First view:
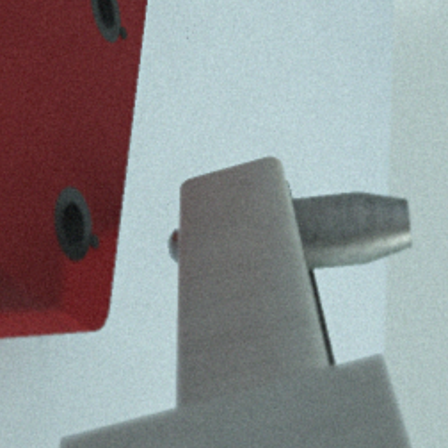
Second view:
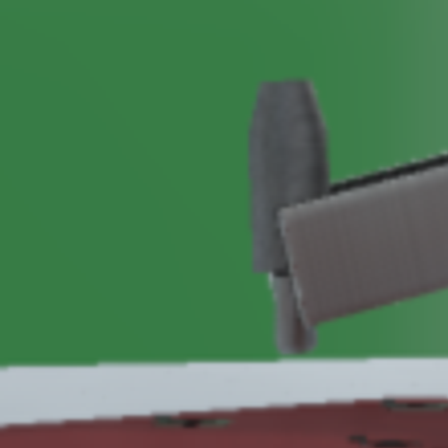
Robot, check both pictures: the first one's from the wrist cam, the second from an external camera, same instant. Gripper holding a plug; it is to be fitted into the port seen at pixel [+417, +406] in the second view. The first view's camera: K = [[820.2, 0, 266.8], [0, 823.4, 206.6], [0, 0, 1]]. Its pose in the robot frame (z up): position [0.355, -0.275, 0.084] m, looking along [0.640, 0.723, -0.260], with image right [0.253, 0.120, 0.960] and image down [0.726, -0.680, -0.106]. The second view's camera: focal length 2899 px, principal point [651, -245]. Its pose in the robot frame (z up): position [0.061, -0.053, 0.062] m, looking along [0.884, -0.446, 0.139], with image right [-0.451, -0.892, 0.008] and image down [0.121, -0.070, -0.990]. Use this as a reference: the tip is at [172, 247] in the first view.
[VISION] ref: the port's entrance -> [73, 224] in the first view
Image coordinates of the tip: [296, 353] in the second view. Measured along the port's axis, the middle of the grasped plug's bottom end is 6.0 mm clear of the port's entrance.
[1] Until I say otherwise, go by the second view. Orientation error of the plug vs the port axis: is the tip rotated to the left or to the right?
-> Right
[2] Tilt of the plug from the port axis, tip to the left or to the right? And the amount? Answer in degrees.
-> Right, 3.9°
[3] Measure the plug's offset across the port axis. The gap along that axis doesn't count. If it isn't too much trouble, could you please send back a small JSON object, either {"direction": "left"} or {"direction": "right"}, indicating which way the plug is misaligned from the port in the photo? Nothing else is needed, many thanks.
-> {"direction": "left"}
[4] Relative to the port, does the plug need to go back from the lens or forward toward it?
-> Forward toward the lens, 11.3 mm.
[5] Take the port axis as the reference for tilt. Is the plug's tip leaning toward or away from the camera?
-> It's leaning toward the camera.
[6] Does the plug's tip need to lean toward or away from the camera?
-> It needs to lean away from the camera.
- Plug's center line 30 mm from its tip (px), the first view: [366, 227]
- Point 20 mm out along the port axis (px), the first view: [214, 208]
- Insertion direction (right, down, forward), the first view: [-0.96, 0.11, 0.26]
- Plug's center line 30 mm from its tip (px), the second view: [287, 128]
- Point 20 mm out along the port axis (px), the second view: [420, 250]
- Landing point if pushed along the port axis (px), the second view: [295, 399]
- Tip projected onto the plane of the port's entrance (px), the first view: [136, 250]
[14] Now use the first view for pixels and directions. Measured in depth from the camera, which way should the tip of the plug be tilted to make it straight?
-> Away from the camera
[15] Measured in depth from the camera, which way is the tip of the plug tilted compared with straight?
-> Toward the camera
